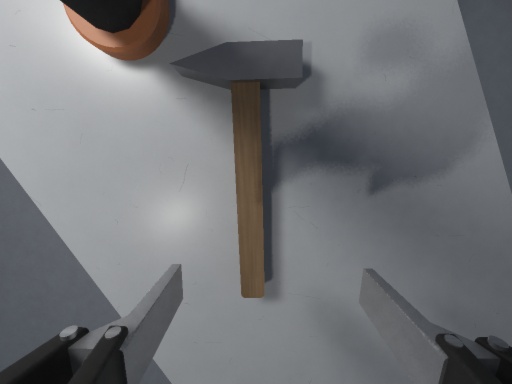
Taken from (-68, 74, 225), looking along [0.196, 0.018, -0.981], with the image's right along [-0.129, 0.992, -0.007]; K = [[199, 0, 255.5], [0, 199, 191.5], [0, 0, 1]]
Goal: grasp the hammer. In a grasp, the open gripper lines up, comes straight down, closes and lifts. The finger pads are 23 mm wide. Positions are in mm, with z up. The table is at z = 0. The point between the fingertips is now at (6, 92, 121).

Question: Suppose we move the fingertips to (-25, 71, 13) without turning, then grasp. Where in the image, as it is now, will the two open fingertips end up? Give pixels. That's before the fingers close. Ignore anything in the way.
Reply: (201, 191) and (297, 193)

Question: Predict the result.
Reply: It swings in the fingers, since they grip too far from its center of mass.

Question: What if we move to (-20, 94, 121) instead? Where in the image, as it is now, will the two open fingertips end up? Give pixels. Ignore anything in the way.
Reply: (189, 241) and (376, 245)

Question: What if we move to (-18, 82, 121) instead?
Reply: (166, 242) and (352, 246)
